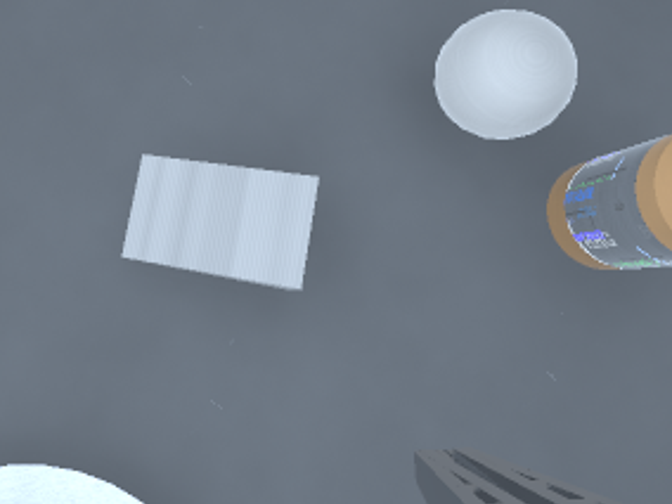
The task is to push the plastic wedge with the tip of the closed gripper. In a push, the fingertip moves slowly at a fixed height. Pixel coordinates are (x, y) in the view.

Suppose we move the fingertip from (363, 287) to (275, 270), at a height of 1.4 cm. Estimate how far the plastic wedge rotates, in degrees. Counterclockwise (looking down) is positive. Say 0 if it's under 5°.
-14
